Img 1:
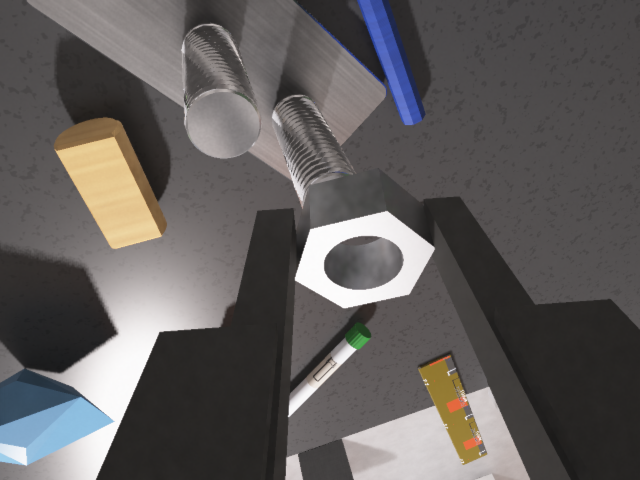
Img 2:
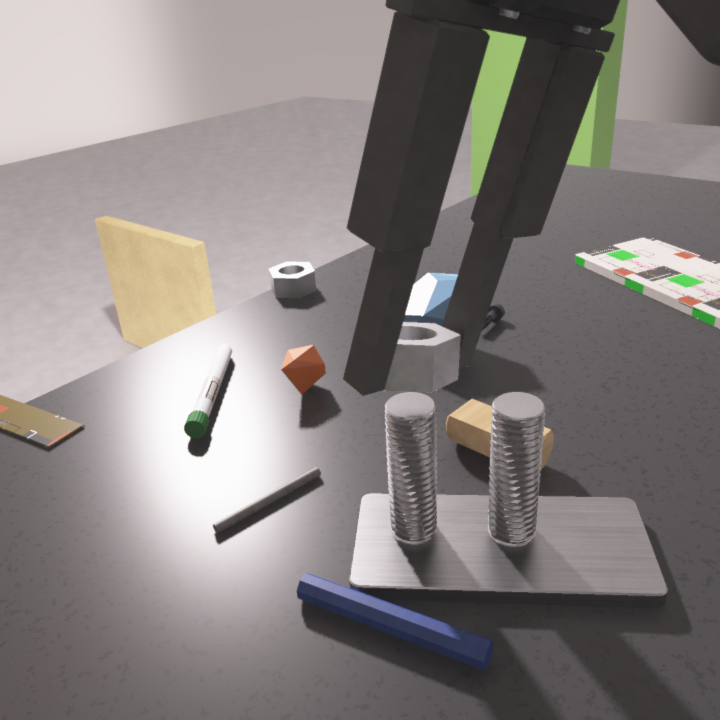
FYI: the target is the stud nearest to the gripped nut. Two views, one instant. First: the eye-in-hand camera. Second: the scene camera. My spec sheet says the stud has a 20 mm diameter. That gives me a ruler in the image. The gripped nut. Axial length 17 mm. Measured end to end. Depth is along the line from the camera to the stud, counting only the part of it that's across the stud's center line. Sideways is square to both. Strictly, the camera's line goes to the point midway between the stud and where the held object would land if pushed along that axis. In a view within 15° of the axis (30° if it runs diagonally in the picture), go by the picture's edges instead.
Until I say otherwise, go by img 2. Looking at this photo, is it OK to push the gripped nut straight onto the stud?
No. Tilt the gripped nut's back end 4° left and 12° closer to the camera, pivoting on its leading end. Shift the gripped nut 1 mm right and 4 mm farther from the camera. Then push it straight on.
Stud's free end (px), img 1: (334, 201)
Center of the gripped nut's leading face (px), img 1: (357, 219)
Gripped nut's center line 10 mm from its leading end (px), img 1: (360, 244)
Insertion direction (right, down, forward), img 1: [-0.24, -0.60, 0.77]
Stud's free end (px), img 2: (410, 404)
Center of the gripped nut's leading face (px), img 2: (407, 377)
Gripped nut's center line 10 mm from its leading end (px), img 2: (408, 351)
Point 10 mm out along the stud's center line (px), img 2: (409, 381)
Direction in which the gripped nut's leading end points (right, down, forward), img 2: [-0.02, 0.96, 0.29]
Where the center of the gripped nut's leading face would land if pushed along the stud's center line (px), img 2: (408, 410)
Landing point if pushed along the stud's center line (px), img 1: (344, 193)
